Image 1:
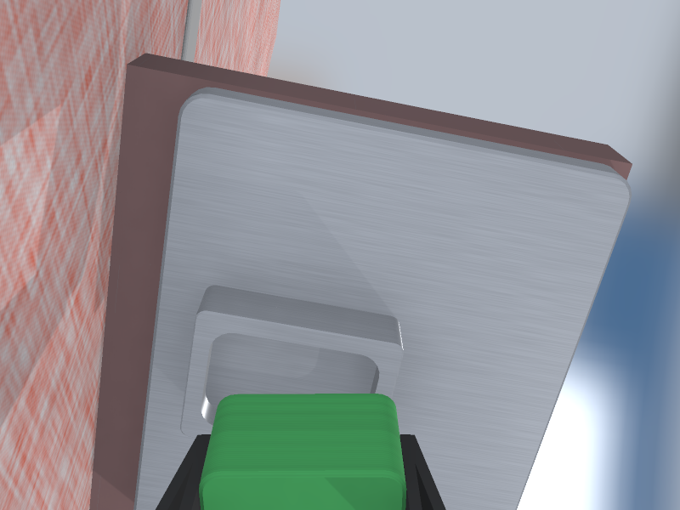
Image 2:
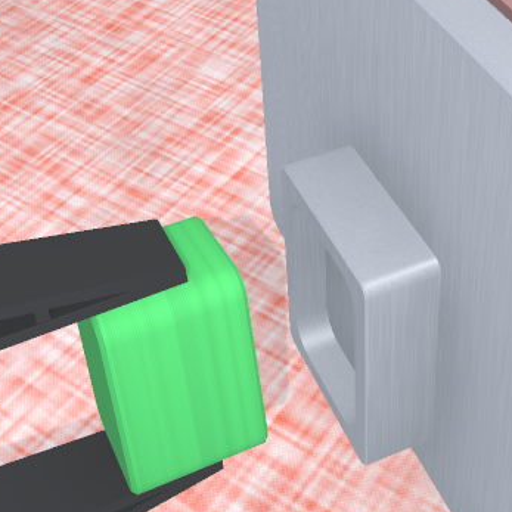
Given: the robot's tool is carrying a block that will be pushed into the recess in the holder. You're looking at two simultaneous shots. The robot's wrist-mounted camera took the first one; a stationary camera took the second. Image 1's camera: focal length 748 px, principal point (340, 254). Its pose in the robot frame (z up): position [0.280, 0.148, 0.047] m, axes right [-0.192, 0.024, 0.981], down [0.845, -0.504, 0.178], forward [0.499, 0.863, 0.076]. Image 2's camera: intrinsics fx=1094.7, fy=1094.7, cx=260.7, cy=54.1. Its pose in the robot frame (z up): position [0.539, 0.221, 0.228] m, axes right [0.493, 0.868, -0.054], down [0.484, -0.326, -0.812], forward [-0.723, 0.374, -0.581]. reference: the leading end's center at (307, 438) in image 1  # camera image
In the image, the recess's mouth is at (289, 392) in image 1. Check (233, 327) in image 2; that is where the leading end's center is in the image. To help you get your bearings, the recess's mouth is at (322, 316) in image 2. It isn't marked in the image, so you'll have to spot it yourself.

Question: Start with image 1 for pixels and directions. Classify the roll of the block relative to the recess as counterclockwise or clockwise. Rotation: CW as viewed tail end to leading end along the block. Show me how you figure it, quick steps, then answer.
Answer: Across its leading end, its midline runs from (223, 438) to (391, 437)
Matched to the recess, that would run from (224, 425) to (389, 450)
So it's rolled about 11° counterclockwise
Answer: counterclockwise
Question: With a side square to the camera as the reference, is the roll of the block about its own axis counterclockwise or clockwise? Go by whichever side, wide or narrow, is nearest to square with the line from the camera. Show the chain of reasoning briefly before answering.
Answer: Across its leading end, its midline runs from (223, 438) to (391, 437)
Square to the camera, that would run from (223, 435) to (391, 441)
So it's rolled about 3° counterclockwise
Answer: counterclockwise
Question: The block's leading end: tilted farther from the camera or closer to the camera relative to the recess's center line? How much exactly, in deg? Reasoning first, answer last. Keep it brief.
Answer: If it were straight, the block would be seen about 37° from end-on
It's seen about 39° from end-on
Its tail end leans 39 - 37 = 2° farther from the camera, so its leading end points closer to the camera
Answer: closer, 2°
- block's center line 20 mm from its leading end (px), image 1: (304, 498)
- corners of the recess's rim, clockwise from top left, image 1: (212, 329), (384, 358), (360, 450), (198, 424)
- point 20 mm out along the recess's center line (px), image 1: (283, 439)
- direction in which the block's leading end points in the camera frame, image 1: [-0.01, -0.42, 0.91]
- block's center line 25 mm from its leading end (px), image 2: (111, 372)
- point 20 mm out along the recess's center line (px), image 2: (231, 350)
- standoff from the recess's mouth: 18.9 mm
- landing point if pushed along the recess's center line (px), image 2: (320, 296)
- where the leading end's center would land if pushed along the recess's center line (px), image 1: (310, 393)
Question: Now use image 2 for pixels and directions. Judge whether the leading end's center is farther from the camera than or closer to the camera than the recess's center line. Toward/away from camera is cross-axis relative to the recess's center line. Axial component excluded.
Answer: closer
